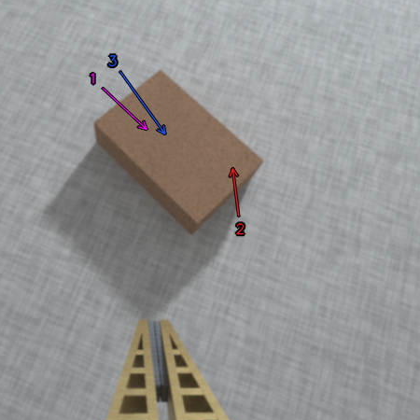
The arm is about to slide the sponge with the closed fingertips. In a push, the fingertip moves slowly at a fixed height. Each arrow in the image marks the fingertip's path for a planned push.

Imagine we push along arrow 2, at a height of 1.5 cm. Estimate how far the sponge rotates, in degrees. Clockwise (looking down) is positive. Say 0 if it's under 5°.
-15
